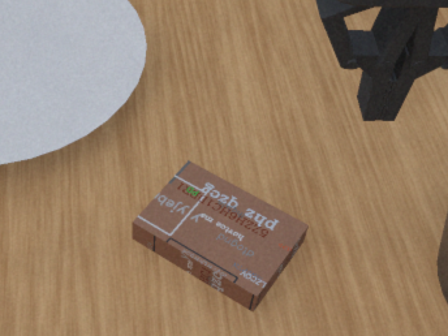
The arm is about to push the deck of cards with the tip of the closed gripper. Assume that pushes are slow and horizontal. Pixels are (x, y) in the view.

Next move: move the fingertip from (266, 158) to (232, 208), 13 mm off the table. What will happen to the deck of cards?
It slides along with almost no turn.
